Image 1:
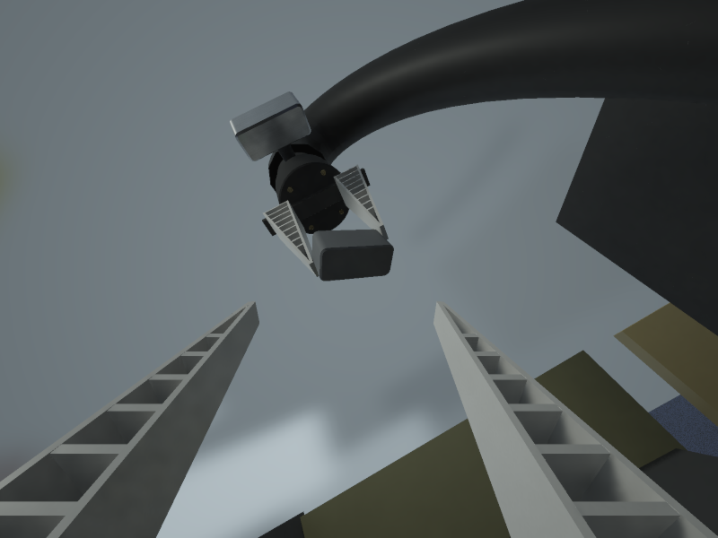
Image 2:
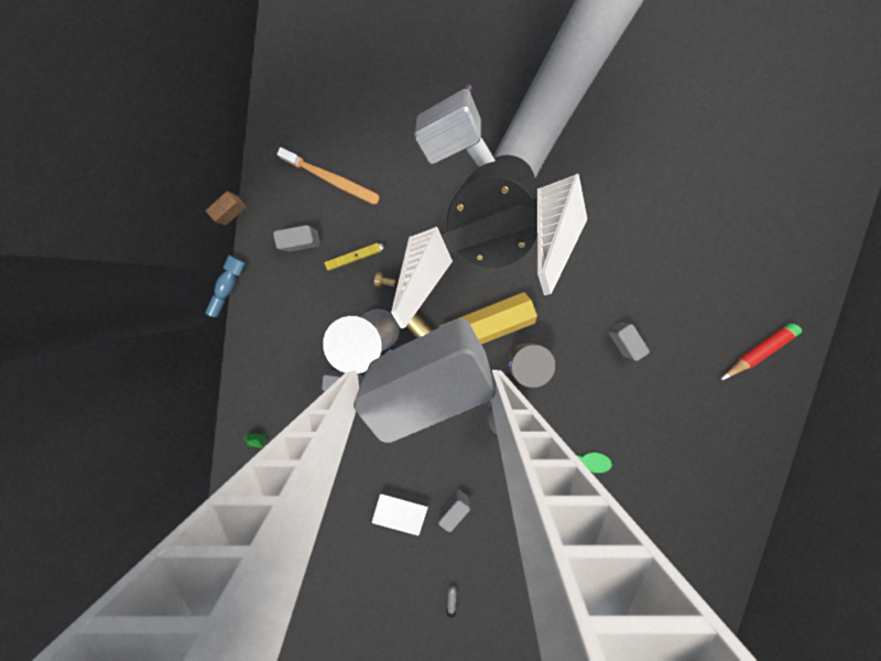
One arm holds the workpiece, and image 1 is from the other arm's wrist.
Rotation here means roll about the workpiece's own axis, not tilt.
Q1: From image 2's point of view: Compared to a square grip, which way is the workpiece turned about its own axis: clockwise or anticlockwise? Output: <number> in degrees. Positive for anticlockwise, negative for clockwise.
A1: 28

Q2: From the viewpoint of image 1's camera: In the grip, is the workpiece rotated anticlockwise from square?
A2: No

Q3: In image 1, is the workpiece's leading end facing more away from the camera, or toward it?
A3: Toward

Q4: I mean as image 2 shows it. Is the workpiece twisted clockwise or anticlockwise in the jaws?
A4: Anticlockwise
